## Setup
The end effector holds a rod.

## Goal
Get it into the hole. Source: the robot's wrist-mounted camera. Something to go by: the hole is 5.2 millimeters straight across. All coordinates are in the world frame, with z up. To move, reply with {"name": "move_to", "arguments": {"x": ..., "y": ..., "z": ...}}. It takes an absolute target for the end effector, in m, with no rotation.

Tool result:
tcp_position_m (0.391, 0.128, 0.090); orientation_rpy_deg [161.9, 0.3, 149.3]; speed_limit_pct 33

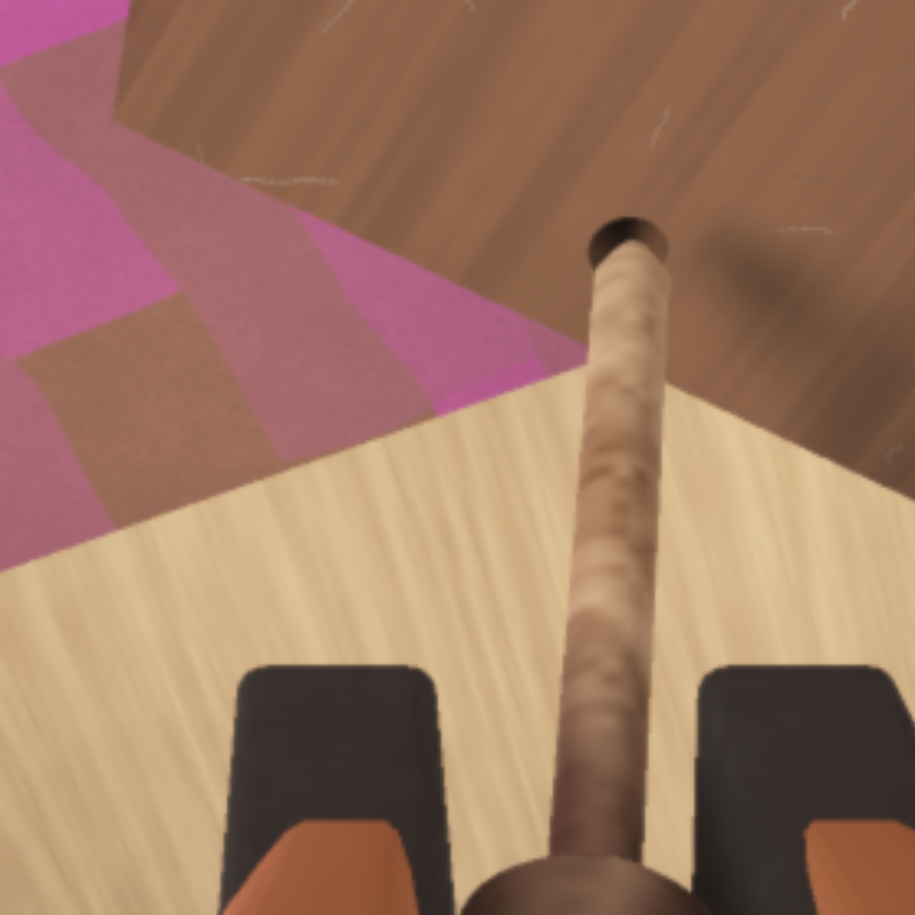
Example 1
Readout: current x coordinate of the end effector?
0.391
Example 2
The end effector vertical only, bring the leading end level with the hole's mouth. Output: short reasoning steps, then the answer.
Now at (0.391, 0.128, 0.090)
Move by (0.000, 0.000, -0.009)
x: 0.391 + 0.000 = 0.391
y: 0.128 + 0.000 = 0.128
z: 0.090 - 0.009 = 0.081
Final answer: {"name": "move_to", "arguments": {"x": 0.391, "y": 0.128, "z": 0.081}}
